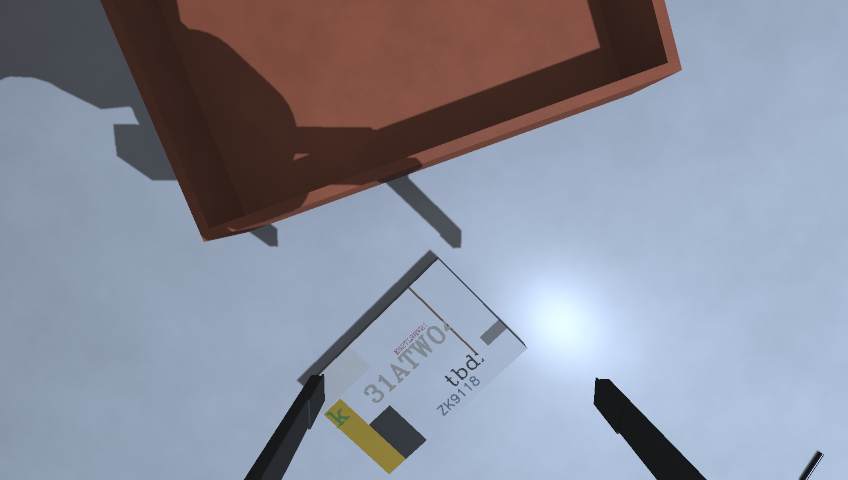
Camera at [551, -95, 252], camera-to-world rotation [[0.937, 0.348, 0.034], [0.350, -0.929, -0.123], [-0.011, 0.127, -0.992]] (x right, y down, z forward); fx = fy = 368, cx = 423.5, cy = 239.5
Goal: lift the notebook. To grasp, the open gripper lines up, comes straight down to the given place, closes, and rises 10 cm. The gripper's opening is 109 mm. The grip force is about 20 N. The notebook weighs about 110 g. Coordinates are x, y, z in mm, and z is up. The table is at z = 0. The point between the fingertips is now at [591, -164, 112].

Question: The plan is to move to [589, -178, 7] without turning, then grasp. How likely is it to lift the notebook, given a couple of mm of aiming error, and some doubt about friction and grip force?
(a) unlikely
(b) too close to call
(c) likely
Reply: a

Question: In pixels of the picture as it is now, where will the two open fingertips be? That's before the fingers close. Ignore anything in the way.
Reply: [358, 323] and [515, 325]

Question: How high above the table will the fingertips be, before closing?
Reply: 7 mm

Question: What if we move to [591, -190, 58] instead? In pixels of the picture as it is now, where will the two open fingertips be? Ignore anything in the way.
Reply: [337, 376] and [532, 378]

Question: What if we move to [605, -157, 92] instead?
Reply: [370, 361] and [609, 364]

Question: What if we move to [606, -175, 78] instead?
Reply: [366, 381] and [583, 384]

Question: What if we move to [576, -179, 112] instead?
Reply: [280, 408] and [547, 411]

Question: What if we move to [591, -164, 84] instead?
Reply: [341, 356] and [569, 358]

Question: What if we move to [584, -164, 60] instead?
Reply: [340, 333] and [540, 335]

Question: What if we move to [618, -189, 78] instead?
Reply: [379, 412] and [595, 415]
